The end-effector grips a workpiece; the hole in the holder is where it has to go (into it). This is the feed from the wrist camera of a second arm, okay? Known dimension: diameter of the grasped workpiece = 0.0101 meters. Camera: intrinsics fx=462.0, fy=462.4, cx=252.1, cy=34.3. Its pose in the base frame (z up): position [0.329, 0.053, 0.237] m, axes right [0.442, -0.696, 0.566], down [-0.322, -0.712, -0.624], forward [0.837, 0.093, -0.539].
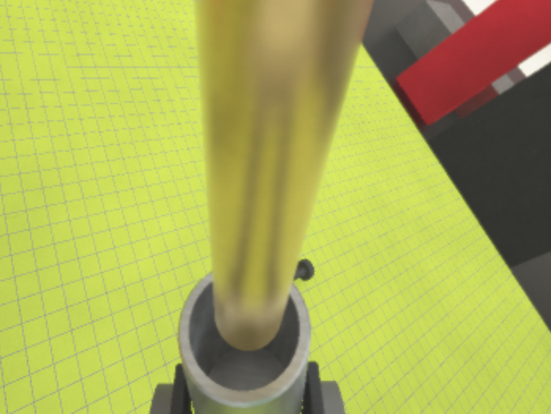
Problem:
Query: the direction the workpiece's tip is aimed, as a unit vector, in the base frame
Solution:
[0.34, -0.42, -0.84]

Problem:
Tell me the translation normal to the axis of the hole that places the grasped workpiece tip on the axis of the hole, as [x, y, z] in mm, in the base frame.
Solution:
[-0.9, 0.1, -0.3]

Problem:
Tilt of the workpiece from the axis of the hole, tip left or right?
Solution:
left

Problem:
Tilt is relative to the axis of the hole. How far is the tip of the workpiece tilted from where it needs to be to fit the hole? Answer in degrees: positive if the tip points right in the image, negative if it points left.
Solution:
-2°

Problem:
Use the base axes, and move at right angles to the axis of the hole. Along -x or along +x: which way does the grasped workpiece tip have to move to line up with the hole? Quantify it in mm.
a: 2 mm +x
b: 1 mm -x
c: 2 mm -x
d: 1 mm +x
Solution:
b

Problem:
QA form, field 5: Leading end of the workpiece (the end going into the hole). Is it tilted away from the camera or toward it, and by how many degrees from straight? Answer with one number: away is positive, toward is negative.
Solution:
9°

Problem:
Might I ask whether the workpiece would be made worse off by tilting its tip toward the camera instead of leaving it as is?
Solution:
No

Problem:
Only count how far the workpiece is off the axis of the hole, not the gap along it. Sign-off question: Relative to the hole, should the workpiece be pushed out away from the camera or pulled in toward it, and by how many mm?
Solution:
In toward the camera, 1 mm

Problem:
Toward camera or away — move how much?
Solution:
1 mm toward the camera.

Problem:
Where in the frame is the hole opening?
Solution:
(244, 324)

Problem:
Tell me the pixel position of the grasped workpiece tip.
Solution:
(248, 311)

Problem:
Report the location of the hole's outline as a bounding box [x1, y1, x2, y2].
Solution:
[188, 269, 299, 391]

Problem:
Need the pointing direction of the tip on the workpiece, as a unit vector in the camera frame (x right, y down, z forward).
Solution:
[-0.04, 0.72, 0.70]

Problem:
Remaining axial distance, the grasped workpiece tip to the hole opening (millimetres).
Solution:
3 mm

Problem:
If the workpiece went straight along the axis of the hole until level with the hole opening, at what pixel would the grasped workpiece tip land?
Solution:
(248, 319)

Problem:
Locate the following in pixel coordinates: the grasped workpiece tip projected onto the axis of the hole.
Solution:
(243, 315)
